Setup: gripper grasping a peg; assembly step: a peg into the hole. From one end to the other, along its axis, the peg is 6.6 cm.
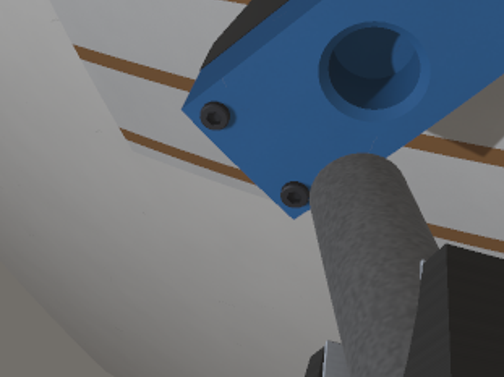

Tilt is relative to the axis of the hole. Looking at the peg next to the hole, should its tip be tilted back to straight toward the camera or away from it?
Its tip should be tilted back toward the camera.

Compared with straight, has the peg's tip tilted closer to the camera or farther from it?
Farther from the camera.

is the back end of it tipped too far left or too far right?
right

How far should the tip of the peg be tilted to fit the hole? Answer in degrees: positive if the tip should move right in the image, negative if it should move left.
+10°

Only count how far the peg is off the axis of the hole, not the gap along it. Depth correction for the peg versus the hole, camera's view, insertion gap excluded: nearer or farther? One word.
nearer

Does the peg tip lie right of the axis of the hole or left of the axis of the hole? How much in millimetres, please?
left, 2.8 mm

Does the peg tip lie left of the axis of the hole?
yes
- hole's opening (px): (374, 73)
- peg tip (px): (358, 196)
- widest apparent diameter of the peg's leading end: 99 px
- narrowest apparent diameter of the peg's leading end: 82 px
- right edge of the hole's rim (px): (420, 73)
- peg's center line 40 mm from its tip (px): (404, 326)
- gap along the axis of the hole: 21.2 mm
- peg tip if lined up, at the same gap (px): (374, 122)
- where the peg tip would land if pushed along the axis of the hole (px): (360, 141)
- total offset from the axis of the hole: 16.8 mm
